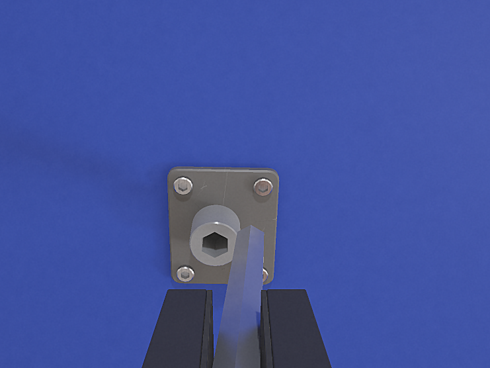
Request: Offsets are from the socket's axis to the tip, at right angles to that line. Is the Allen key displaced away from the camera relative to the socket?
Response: No
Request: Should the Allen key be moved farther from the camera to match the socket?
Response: Yes
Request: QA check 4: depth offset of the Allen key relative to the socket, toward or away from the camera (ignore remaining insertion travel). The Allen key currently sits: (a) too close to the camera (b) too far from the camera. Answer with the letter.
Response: a
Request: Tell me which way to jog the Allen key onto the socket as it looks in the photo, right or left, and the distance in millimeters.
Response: Left, 11.4 millimeters
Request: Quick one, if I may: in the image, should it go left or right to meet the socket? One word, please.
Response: left
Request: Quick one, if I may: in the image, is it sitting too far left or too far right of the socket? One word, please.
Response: right
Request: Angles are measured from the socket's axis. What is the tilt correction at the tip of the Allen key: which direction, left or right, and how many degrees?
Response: Left, 4°
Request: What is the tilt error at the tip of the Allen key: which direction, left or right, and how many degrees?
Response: Right, 4°
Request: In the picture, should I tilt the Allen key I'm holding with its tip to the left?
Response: Yes
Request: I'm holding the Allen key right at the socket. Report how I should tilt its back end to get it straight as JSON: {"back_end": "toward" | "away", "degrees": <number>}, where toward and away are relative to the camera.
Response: {"back_end": "away", "degrees": 11}
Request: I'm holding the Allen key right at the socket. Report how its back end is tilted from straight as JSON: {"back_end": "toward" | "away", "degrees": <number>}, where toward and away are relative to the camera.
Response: {"back_end": "toward", "degrees": 11}
